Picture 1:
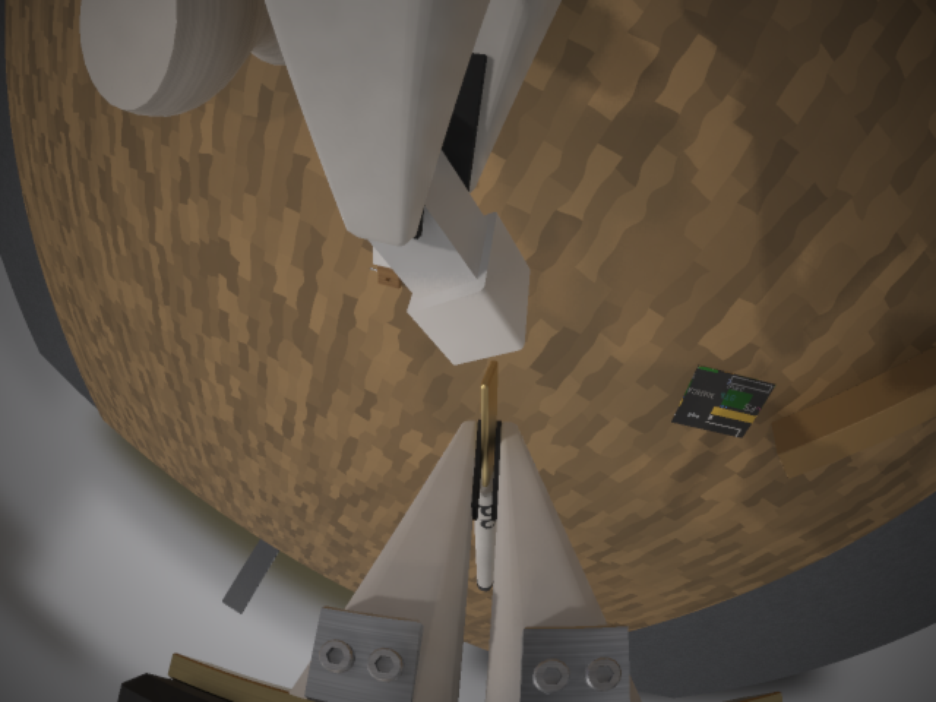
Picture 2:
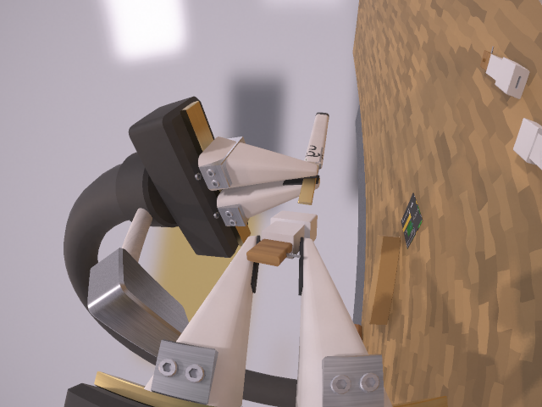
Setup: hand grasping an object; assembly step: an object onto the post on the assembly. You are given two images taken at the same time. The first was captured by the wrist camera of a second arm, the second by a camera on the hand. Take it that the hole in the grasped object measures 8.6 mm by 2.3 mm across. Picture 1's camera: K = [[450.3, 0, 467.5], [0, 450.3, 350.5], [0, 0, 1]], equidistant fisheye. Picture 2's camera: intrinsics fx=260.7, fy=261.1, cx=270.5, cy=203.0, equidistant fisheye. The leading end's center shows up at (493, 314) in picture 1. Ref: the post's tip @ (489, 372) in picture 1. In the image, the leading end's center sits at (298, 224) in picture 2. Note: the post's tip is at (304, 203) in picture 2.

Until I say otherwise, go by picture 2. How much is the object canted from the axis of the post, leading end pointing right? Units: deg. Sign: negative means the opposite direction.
13

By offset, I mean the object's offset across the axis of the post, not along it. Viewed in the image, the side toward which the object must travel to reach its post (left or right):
Right

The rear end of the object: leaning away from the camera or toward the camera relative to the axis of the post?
toward

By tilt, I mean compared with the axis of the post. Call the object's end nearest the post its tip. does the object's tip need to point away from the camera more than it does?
no

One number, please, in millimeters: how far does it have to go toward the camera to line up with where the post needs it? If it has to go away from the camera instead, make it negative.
+1.0 mm

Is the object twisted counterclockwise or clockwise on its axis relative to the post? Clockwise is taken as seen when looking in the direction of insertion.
counterclockwise

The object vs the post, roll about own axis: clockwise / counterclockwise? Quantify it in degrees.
counterclockwise, 8 deg
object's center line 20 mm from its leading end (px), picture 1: (432, 229)
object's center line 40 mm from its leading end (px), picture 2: (266, 255)
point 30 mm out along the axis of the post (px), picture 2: (295, 244)
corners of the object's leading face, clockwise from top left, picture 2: (281, 210), (317, 214), (316, 239), (280, 234)
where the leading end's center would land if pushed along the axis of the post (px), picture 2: (303, 204)
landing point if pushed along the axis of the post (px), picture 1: (493, 376)

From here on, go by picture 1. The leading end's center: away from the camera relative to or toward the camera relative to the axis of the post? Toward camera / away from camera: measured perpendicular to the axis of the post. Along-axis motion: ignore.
toward

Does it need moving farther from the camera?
Yes.
